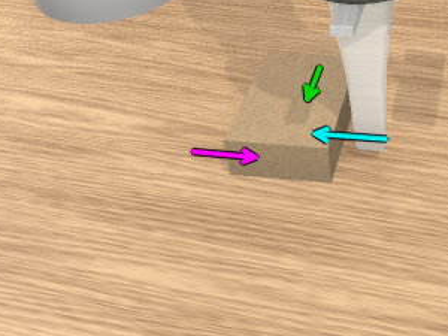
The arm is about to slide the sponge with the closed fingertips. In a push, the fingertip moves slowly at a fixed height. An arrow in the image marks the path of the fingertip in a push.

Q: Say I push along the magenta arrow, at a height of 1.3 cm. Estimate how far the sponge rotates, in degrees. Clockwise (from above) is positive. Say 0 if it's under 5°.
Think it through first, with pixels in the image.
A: The push goes from (193, 151) to (255, 157).
In the image, it goes mostly right.
The center of mass is at (297, 112).
The push's line passes below the center of mass.
Pushing right, below the center of mass, turns it counterclockwise.
Answer: -18
